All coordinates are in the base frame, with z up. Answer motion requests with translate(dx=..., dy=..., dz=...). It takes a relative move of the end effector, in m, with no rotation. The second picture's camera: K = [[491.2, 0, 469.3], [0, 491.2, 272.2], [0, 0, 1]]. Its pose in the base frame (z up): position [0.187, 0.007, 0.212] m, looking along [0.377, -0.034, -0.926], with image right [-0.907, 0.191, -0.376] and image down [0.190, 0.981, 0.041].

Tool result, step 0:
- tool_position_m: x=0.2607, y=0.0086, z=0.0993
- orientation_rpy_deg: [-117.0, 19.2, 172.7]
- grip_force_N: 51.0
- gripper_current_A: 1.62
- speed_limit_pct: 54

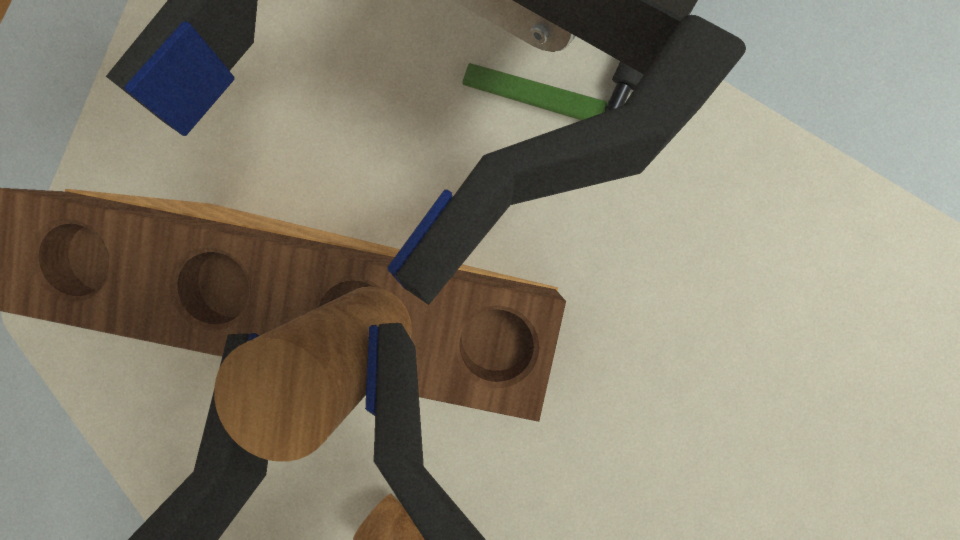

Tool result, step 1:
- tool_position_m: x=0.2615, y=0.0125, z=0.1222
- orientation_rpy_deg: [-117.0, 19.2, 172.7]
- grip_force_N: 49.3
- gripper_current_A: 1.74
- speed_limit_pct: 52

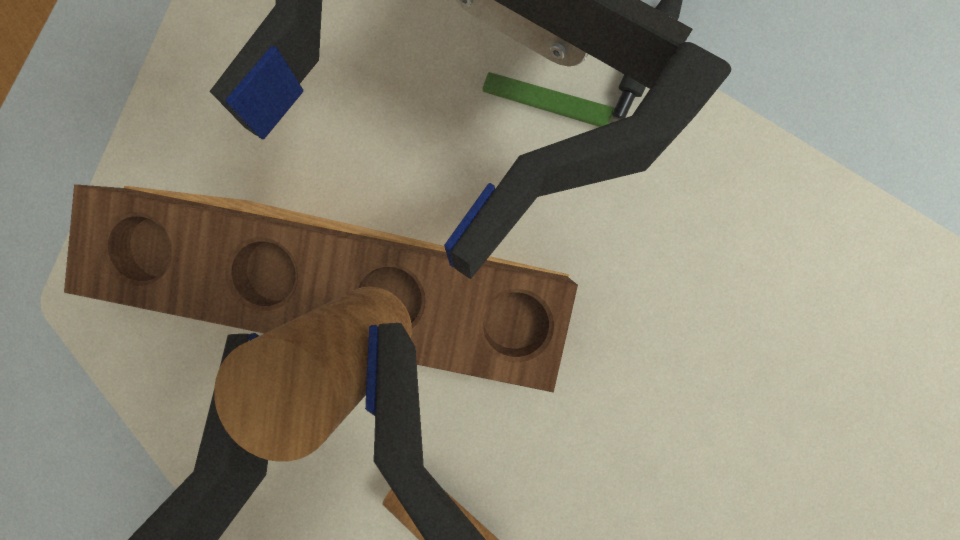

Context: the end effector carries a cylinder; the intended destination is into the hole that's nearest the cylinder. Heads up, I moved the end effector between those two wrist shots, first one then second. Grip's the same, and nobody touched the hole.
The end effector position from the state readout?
x=0.2615, y=0.0125, z=0.1222

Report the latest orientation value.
[-117.0, 19.2, 172.7]

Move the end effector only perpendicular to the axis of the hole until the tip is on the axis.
translate(dx=0.0054, dy=-0.0003, dz=0.0019)

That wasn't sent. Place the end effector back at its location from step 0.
translate(dx=-0.0008, dy=-0.0039, dz=-0.0229)
